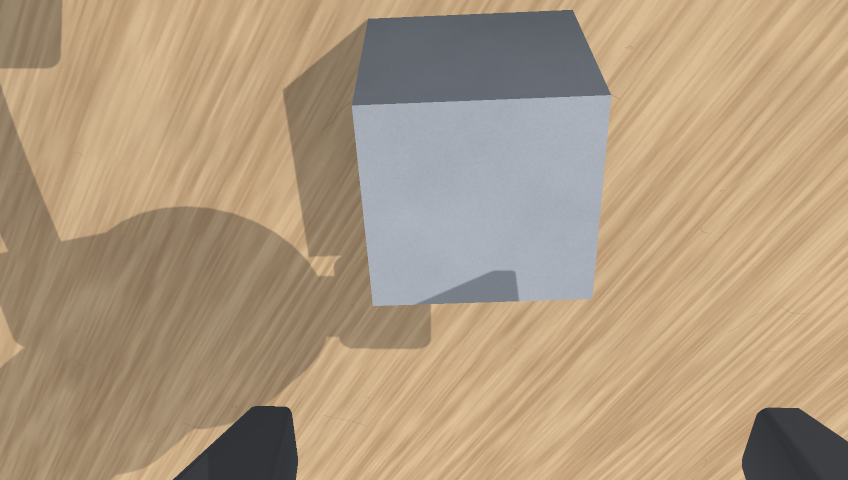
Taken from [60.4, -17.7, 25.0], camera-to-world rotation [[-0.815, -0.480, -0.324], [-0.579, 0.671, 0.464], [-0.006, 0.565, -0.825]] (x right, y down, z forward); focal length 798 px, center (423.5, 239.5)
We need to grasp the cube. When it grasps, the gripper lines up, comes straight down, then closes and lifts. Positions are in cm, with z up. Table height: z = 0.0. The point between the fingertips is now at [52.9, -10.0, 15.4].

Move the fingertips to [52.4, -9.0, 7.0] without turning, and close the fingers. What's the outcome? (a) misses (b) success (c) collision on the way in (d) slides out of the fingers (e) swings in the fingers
a
